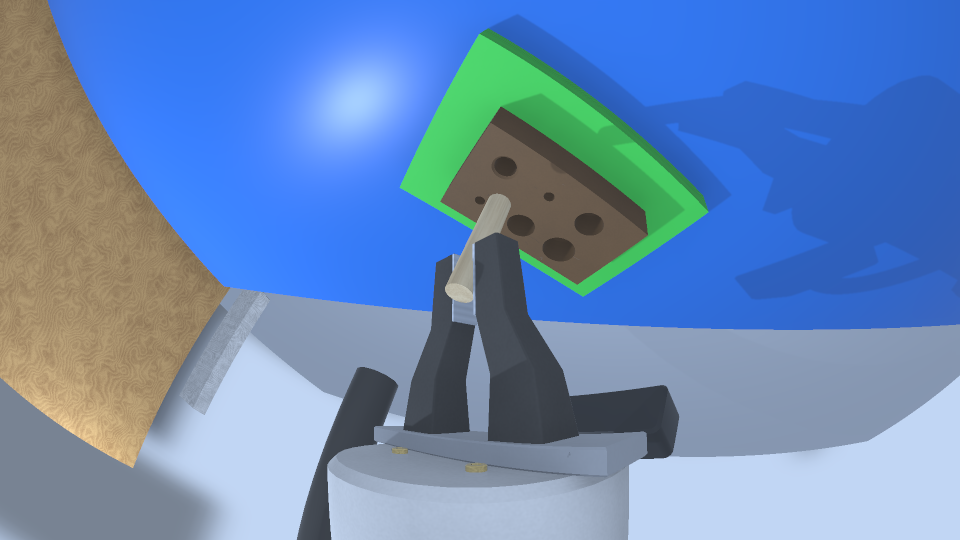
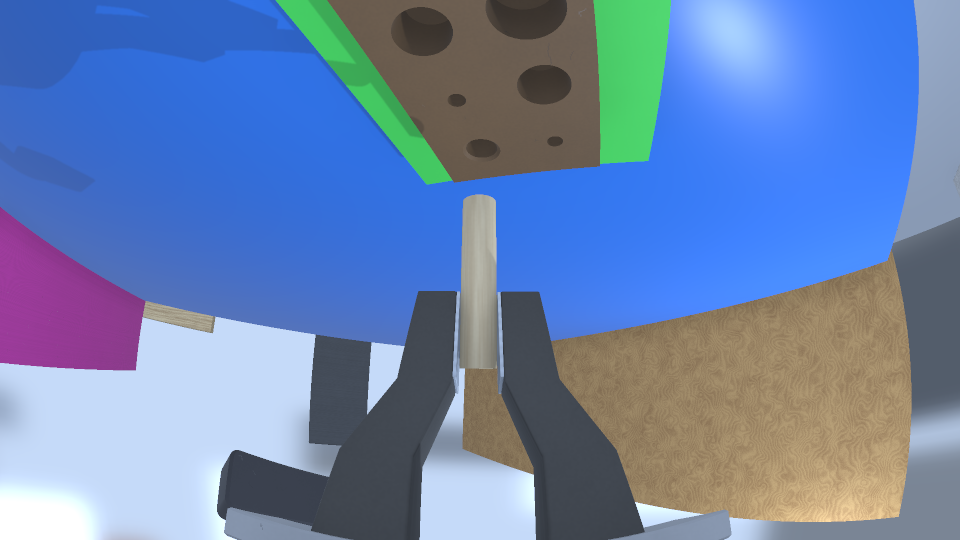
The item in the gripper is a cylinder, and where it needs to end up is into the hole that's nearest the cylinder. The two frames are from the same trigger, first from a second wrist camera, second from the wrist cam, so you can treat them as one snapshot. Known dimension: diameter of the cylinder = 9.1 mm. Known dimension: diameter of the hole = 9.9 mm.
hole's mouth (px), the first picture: (504, 167)
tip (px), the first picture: (499, 203)
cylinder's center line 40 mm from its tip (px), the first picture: (464, 281)
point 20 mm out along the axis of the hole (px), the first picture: (493, 195)
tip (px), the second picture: (479, 202)
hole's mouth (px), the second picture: (481, 150)
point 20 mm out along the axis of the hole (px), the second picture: (479, 205)
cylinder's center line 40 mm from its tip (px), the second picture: (478, 349)
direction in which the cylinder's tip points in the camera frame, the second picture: [0.00, -0.96, 0.27]
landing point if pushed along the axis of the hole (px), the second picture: (481, 143)
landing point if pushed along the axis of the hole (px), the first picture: (510, 173)
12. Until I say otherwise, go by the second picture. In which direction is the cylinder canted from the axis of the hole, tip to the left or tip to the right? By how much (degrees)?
left, 2 degrees
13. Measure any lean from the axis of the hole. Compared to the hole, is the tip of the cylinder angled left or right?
Left.
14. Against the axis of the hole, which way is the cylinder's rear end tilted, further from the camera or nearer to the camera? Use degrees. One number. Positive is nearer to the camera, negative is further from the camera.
-2
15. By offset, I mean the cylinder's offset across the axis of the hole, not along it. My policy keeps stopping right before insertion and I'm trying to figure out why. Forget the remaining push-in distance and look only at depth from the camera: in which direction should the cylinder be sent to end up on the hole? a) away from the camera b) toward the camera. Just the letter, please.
a
